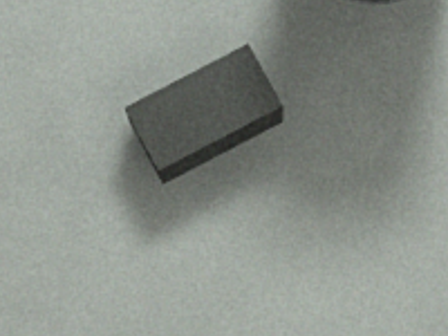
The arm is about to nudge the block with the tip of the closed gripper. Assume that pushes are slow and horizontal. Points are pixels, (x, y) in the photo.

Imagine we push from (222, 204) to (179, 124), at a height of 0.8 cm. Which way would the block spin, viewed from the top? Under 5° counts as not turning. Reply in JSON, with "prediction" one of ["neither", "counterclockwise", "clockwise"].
{"prediction": "clockwise"}
